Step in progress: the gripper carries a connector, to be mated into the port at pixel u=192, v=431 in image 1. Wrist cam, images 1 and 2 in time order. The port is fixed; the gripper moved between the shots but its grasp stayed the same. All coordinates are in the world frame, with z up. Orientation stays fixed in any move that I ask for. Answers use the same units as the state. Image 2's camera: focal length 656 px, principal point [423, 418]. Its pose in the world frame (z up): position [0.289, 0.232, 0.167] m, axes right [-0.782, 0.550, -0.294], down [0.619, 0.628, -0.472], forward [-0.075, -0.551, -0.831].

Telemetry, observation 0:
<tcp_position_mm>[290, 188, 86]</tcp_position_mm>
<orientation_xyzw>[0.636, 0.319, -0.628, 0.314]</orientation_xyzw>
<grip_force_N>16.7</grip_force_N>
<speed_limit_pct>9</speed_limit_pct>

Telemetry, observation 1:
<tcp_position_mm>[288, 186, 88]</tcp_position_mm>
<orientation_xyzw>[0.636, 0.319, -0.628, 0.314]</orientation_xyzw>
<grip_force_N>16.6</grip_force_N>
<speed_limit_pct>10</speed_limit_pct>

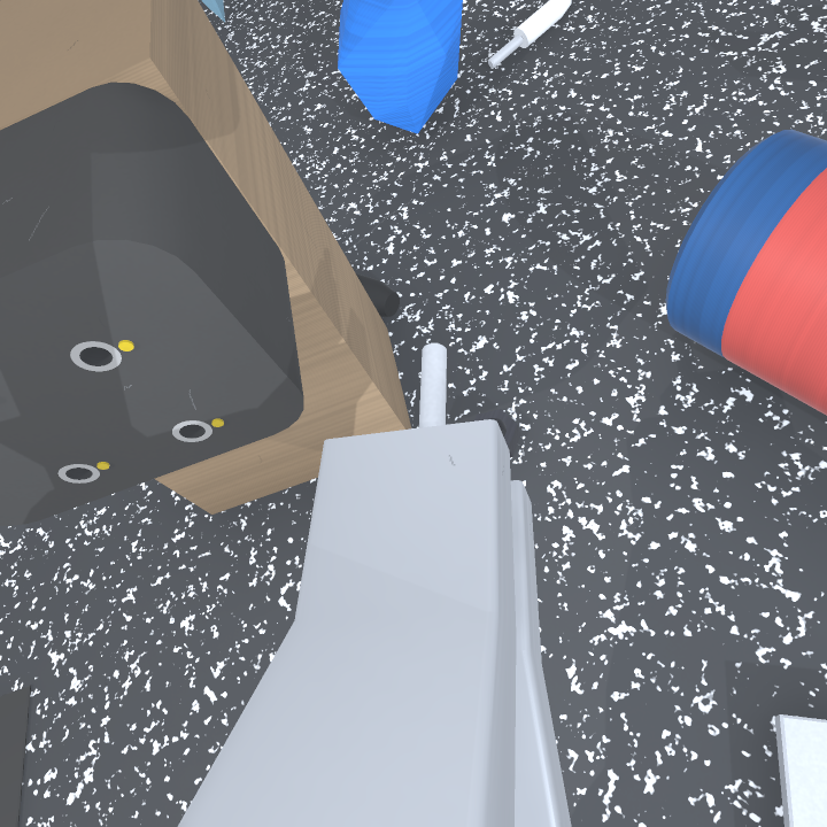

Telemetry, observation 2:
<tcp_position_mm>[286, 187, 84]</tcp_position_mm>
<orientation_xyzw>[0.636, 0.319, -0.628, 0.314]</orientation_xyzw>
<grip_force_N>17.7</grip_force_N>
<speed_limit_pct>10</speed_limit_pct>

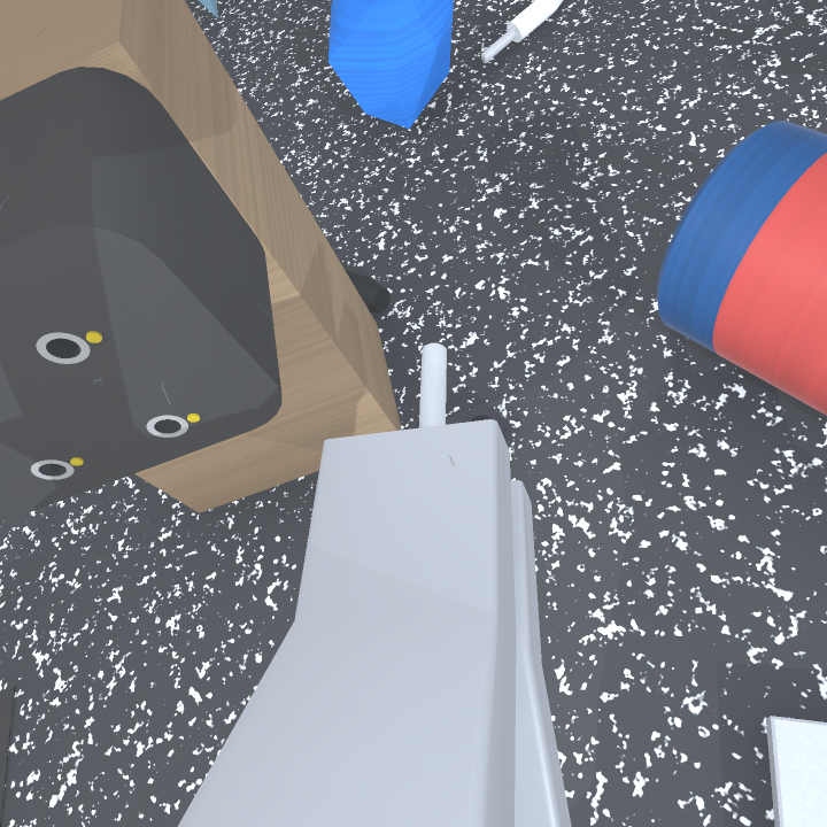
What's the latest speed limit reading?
10%

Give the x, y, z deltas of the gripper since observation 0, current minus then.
[-4, -1, -2]

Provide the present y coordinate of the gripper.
187
